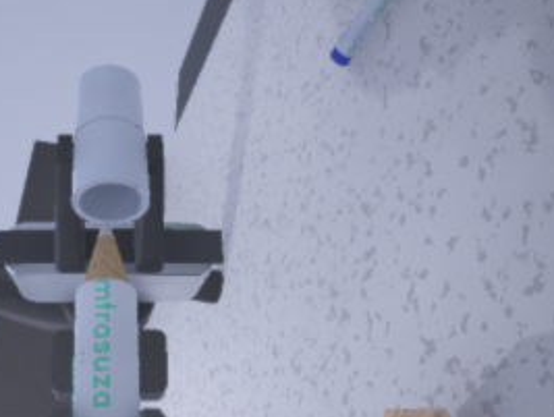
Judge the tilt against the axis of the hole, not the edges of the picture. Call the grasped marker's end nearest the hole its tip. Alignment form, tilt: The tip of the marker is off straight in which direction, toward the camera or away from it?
The tip is off straight by 3.8° away from the camera.
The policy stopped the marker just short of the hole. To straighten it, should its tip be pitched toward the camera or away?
Its tip should be pitched toward the camera.
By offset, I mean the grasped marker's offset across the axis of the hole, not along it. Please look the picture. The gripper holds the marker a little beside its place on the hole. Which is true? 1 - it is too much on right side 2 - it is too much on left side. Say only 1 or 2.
2
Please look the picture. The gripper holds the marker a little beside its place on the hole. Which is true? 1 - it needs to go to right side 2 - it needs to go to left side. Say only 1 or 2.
1
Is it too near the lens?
No
